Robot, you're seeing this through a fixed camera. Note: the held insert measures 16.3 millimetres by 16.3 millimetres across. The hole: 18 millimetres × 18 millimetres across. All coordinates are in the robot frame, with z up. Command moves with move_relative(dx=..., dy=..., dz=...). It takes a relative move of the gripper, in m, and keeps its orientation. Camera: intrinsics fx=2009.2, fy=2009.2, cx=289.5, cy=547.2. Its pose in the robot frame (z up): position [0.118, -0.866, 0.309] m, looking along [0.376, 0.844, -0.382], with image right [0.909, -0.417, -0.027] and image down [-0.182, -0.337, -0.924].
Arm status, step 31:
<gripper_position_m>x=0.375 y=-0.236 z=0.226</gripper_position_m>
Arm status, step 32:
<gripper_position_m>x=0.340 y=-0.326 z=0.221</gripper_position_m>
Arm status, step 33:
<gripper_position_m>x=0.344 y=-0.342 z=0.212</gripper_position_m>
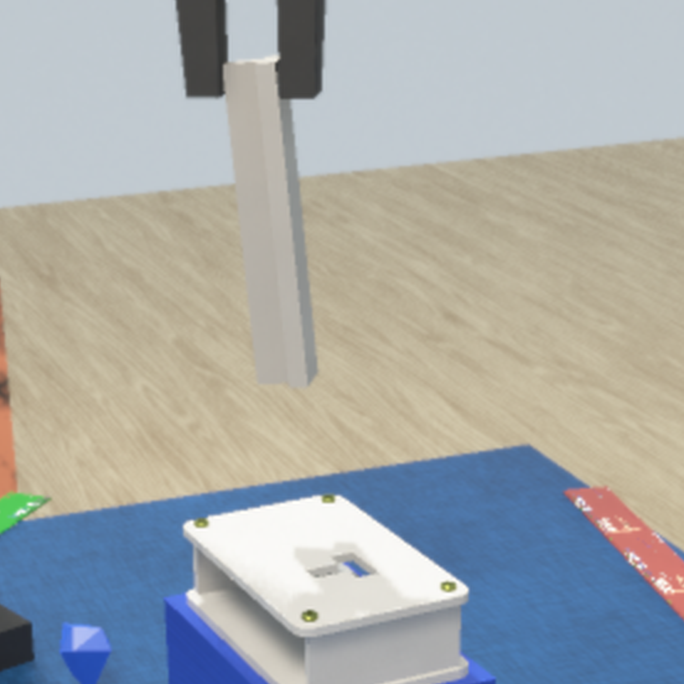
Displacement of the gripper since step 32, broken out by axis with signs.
x=0.004 y=-0.016 z=-0.009
